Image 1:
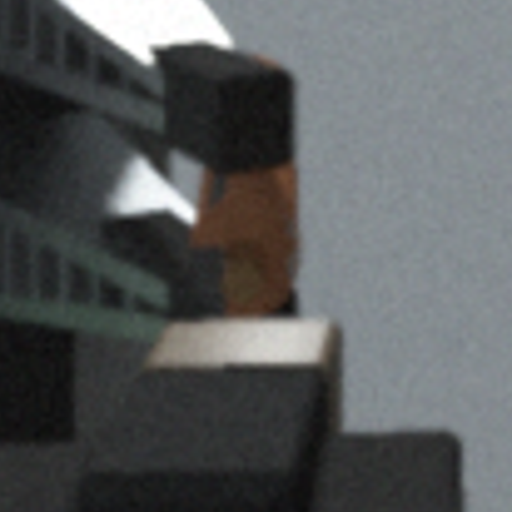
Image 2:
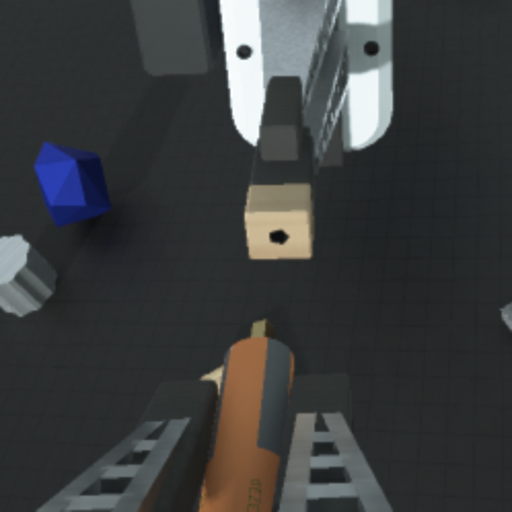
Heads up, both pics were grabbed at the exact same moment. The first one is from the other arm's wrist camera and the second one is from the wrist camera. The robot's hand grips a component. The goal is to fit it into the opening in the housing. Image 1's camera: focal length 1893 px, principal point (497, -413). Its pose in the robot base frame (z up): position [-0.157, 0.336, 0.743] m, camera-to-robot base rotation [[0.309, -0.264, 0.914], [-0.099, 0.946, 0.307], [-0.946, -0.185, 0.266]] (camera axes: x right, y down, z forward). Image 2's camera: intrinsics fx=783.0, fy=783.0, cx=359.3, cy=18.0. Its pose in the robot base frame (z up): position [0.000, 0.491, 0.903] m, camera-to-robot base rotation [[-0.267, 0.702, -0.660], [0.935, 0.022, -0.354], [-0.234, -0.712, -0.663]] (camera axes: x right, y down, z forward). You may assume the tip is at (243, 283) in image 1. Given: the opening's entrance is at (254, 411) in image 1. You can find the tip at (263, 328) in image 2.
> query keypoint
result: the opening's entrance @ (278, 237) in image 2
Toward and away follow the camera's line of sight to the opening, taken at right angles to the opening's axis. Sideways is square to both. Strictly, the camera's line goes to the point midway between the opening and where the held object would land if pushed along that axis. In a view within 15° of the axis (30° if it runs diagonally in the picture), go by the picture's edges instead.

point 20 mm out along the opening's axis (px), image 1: (295, 305)
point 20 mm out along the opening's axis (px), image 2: (269, 325)
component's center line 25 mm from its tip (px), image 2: (246, 471)
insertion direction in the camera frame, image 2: [-0.02, -0.48, 0.88]
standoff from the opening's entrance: 24 mm
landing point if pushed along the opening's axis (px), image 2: (275, 218)
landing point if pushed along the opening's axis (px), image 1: (183, 407)
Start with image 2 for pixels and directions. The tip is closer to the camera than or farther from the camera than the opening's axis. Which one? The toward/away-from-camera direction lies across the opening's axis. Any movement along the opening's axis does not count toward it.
closer
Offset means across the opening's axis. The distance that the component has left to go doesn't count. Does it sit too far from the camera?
No.
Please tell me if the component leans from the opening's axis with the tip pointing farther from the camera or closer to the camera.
farther
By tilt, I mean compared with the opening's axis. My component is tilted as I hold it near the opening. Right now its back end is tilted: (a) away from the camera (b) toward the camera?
b
